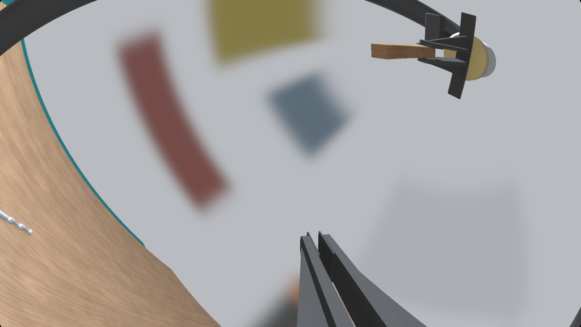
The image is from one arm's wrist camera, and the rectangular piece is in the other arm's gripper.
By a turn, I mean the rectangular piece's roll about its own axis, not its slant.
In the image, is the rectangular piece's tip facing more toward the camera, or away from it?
toward

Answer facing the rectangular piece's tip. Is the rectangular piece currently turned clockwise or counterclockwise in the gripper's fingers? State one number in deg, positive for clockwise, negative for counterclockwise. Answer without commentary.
-7
